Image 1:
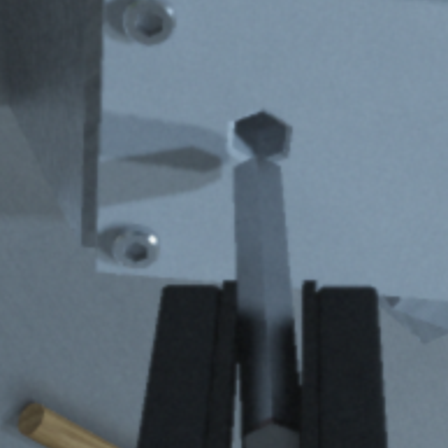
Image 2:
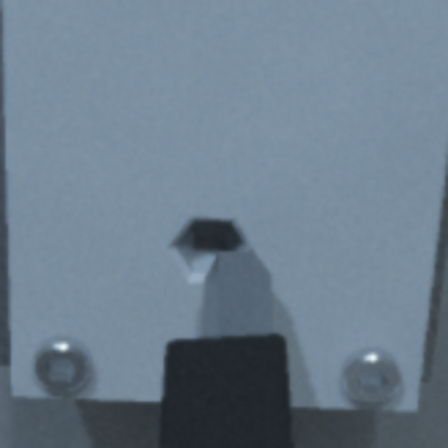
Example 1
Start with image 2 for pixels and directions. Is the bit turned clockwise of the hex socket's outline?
No.

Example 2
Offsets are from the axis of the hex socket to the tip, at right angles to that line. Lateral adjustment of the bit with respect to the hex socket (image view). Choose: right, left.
Left
